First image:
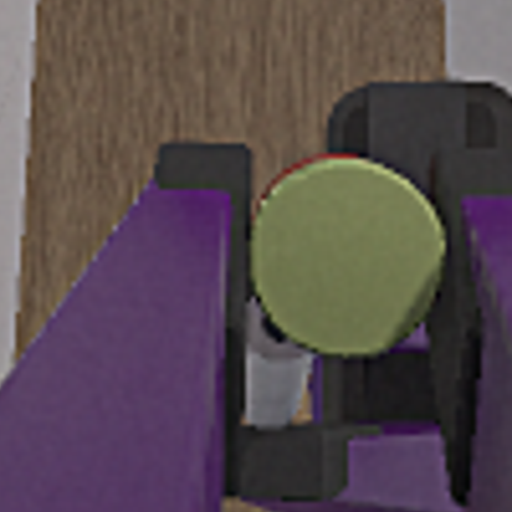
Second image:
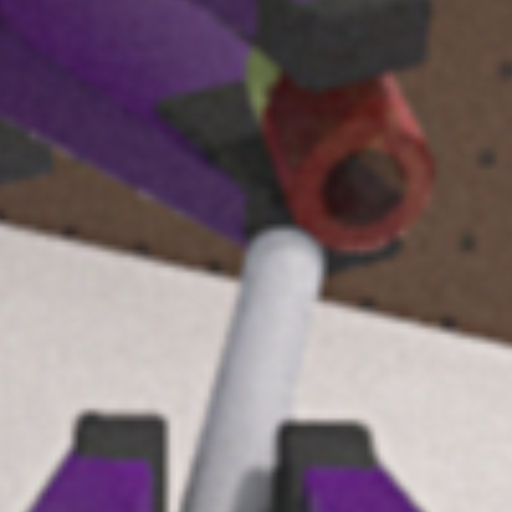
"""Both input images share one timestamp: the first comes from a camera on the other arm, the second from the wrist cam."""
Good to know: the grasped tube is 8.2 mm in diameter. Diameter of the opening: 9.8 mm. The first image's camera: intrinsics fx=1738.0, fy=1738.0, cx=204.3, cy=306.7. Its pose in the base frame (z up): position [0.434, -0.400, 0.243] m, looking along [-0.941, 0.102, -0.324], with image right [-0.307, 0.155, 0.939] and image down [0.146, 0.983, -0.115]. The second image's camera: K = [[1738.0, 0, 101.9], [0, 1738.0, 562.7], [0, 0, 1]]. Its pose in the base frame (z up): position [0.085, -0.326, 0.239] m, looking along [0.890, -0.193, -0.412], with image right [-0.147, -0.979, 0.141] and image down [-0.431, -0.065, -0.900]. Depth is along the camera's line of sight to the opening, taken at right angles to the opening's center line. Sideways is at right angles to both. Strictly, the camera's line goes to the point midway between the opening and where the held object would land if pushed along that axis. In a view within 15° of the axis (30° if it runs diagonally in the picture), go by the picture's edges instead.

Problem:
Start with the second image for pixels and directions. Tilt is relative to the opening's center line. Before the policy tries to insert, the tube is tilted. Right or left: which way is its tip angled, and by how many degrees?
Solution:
Right, 17 degrees
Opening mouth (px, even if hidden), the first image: (333, 235)
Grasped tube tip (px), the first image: (281, 322)
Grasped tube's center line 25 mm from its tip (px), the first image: (274, 363)
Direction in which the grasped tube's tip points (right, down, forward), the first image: [-0.01, -0.20, -0.98]
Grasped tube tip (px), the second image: (284, 262)
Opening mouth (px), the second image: (363, 189)
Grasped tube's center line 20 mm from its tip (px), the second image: (258, 369)
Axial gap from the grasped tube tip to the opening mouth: 6.3 mm
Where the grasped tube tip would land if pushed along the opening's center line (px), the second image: (274, 232)
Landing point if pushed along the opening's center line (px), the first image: (281, 330)

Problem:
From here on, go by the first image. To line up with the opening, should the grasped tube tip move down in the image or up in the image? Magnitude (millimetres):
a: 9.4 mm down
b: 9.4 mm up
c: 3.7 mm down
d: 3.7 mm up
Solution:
b

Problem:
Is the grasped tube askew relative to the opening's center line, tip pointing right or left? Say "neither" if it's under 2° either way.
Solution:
neither
